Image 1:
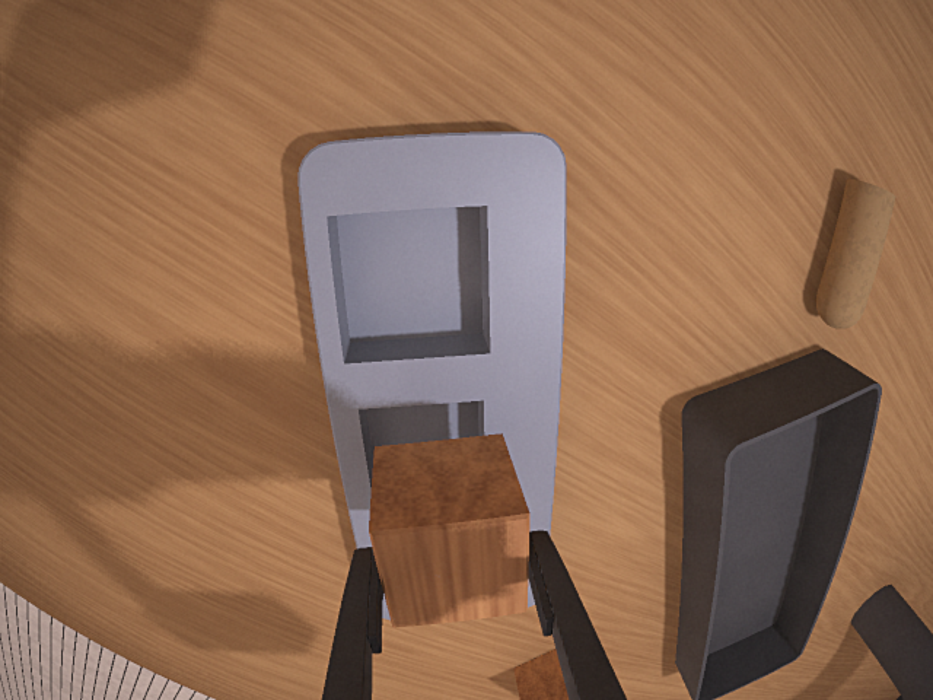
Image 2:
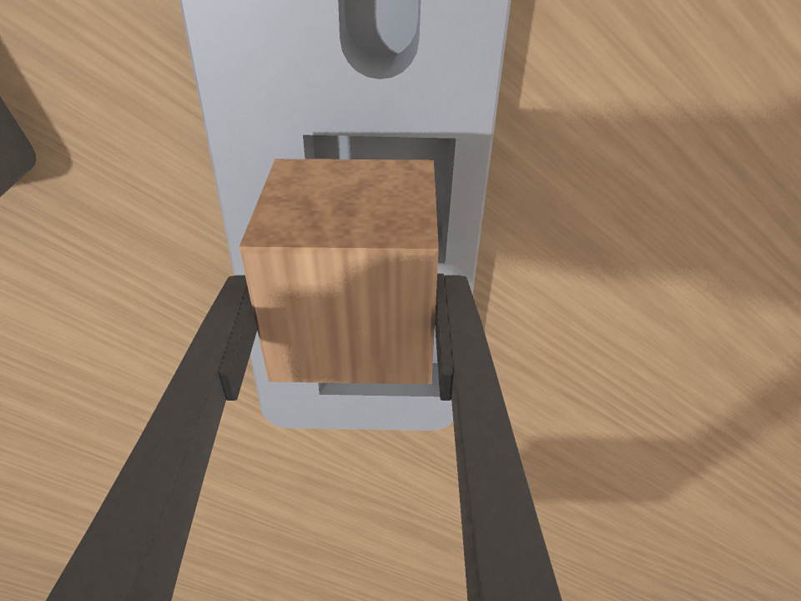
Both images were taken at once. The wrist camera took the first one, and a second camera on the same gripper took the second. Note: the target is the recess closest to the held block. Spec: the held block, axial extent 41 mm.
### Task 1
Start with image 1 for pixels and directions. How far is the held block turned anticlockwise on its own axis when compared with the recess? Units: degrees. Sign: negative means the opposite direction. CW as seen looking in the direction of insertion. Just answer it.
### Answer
1.3
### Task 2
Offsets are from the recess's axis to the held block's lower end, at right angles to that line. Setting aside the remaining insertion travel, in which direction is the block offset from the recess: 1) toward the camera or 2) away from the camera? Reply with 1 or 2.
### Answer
2
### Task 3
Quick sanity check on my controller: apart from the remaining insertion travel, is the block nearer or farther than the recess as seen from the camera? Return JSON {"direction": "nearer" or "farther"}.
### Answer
{"direction": "farther"}
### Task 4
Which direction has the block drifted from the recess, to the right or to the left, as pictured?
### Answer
It has drifted to the right.
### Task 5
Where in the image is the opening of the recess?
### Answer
(425, 457)
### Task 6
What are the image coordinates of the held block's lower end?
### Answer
(443, 489)
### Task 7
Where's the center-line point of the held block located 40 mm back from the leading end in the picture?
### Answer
(455, 576)
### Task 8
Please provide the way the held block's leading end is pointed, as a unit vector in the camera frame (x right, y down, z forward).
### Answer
[-0.11, -0.37, 0.92]
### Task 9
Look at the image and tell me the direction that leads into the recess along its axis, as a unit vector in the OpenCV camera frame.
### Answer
[-0.10, -0.38, 0.92]
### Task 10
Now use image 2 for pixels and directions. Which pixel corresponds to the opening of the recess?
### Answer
(379, 204)
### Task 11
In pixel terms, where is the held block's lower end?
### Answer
(358, 225)
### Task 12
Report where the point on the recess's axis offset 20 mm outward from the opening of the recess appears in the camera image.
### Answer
(377, 240)
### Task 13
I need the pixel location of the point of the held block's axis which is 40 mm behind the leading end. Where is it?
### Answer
(344, 320)
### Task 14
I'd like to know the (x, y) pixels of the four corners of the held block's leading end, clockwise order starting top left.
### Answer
(279, 160), (429, 161), (425, 280), (297, 279)
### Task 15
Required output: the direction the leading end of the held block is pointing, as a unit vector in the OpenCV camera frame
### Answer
[0.02, -0.64, 0.77]
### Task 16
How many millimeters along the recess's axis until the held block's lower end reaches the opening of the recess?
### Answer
16.3 mm
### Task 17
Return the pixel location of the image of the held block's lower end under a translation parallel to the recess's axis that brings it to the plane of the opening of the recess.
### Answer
(361, 196)
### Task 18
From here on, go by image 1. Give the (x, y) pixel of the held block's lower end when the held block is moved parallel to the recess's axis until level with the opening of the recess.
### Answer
(440, 461)
